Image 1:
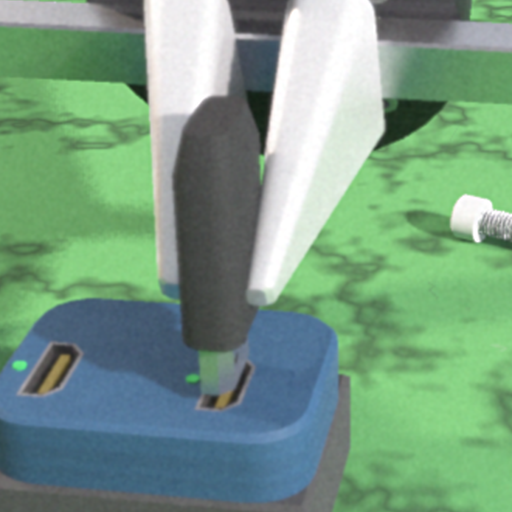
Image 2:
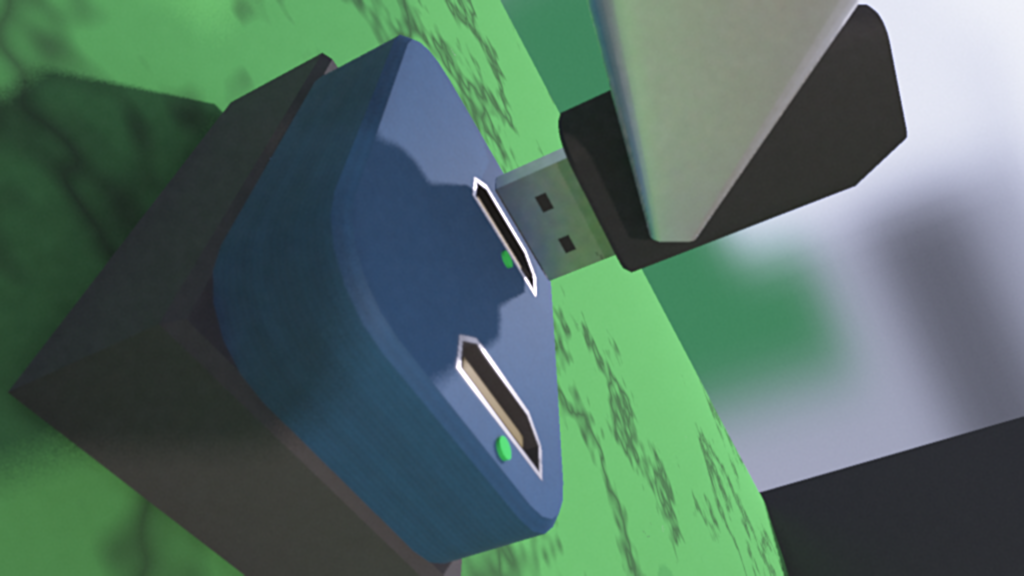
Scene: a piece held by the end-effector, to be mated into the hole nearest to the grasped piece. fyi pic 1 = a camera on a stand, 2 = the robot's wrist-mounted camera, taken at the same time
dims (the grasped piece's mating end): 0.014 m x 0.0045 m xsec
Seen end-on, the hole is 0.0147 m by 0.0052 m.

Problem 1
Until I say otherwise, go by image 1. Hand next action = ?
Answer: It's lined up and straight, so slide it straight in.
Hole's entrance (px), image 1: [228, 383]
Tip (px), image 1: [227, 371]
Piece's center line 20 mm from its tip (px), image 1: [221, 252]
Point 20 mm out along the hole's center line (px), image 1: [222, 265]
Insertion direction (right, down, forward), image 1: [0.00, 0.89, 0.46]
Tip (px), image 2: [521, 227]
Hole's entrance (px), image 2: [506, 233]
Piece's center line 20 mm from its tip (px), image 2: [685, 158]
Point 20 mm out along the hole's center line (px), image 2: [667, 165]
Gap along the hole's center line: 2.1 mm
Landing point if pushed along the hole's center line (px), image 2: [506, 234]
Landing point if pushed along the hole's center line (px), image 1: [227, 383]
